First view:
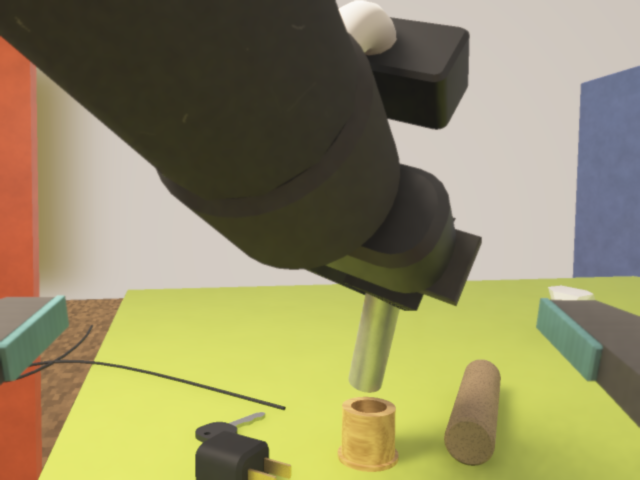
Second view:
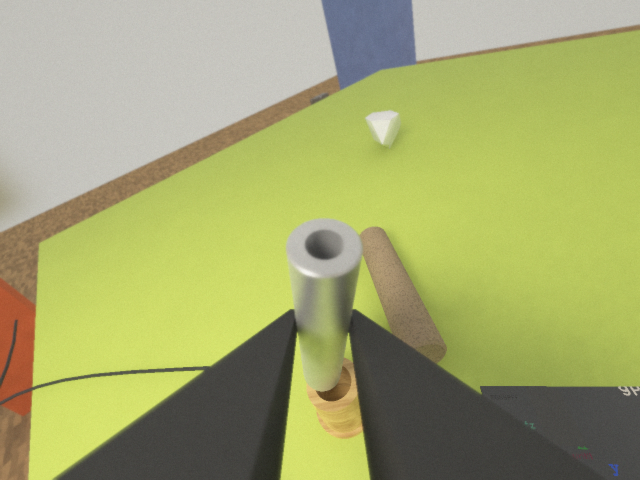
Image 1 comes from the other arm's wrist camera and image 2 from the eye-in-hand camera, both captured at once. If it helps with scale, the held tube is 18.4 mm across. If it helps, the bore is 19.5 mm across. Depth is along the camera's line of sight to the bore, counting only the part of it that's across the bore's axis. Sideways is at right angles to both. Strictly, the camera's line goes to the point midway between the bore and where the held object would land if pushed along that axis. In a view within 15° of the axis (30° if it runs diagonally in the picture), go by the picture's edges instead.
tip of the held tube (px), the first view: [365, 381]
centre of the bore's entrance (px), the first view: [368, 406]
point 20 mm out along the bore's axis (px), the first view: [369, 369]
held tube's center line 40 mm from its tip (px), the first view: [379, 317]
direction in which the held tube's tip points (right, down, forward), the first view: [-0.15, 0.92, 0.37]
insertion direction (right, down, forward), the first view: [-0.01, 1.00, 0.06]
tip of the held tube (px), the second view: [322, 370]
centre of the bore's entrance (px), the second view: [332, 381]
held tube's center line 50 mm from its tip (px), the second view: [322, 327]
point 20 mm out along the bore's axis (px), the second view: [322, 361]
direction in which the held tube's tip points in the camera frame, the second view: [0.00, 0.65, 0.76]
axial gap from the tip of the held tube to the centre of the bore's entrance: 13 mm
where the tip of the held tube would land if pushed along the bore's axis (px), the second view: [329, 384]
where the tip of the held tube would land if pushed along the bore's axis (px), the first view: [364, 406]
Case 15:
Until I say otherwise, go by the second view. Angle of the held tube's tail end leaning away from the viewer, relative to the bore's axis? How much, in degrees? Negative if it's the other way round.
-19
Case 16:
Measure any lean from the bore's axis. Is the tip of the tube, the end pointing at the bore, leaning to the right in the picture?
No
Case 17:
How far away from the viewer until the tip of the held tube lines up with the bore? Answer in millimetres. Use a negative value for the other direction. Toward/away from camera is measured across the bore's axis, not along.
0
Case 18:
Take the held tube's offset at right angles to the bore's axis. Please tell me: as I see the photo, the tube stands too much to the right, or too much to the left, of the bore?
Too much to the left
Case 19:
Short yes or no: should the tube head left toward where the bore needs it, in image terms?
No
